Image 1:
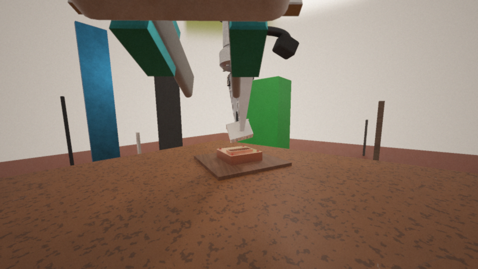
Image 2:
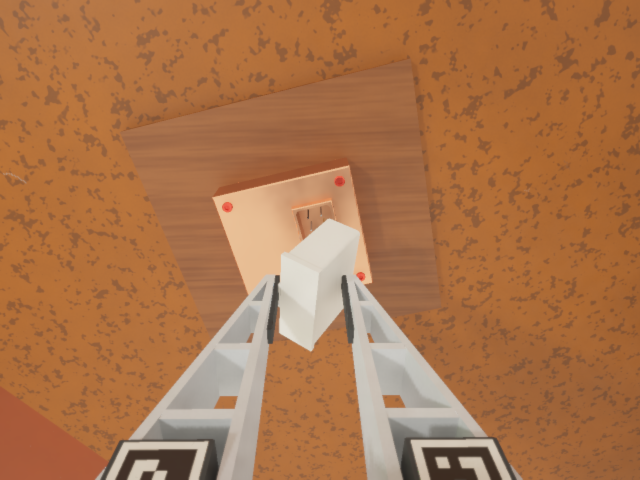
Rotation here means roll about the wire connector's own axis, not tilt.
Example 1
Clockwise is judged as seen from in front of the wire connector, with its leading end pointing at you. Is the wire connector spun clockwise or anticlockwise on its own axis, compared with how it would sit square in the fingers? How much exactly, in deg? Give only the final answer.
4° anticlockwise
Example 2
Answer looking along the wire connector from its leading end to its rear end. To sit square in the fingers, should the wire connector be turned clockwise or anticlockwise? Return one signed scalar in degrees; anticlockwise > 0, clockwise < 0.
-4
